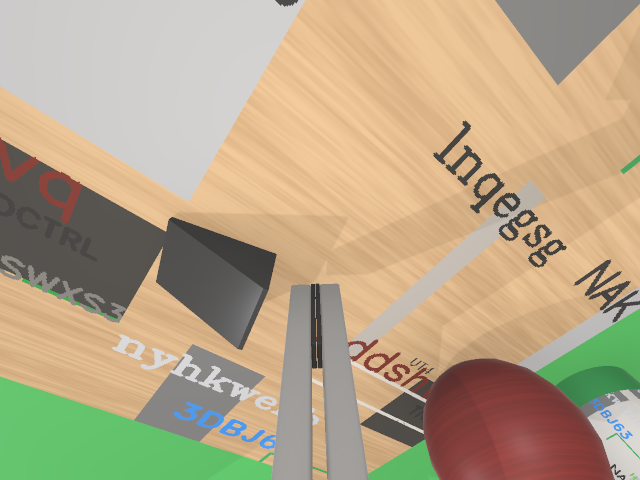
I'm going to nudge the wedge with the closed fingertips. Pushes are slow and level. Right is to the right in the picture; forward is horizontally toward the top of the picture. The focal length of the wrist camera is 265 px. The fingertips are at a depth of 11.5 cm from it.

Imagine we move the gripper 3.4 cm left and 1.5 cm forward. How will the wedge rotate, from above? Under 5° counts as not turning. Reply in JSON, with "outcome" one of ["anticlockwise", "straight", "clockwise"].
{"outcome": "anticlockwise"}
